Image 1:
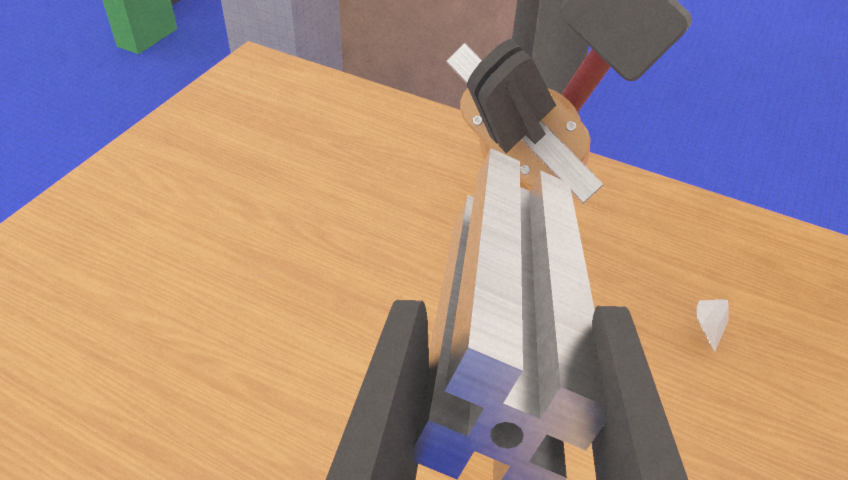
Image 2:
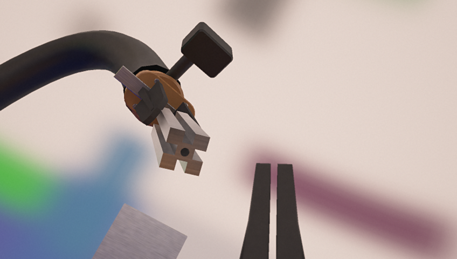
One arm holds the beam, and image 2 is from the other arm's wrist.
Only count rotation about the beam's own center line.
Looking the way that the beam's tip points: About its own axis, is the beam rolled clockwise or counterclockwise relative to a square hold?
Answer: clockwise
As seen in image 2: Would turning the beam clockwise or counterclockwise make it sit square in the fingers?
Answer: clockwise
